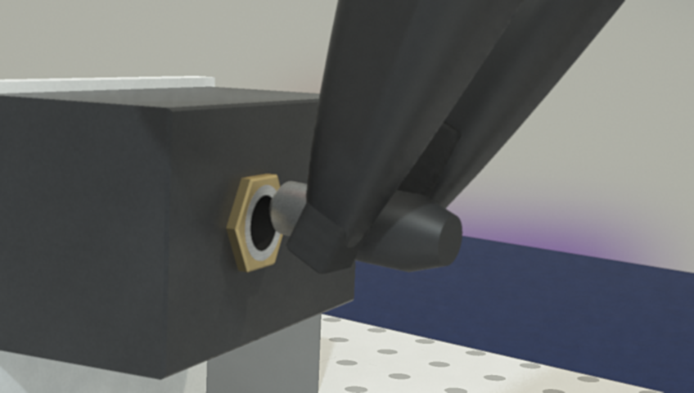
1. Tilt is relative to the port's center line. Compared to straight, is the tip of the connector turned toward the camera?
No
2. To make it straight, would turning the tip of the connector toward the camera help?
Yes
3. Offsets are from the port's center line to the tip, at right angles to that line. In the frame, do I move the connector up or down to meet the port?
down
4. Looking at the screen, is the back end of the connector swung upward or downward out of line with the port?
downward
